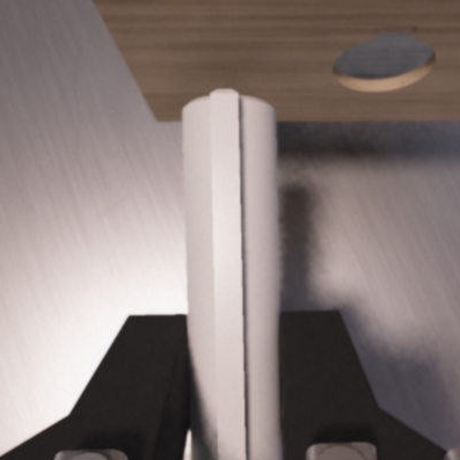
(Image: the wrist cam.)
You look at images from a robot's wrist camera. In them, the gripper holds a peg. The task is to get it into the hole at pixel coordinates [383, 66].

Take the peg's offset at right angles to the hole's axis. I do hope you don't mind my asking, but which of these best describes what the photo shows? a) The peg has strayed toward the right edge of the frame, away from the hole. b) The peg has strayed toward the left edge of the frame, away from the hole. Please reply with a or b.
b
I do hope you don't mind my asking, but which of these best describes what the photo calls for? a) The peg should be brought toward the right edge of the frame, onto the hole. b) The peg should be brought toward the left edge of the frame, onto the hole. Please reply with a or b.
a
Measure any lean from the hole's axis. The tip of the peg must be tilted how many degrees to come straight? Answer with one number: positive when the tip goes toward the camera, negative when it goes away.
-10°
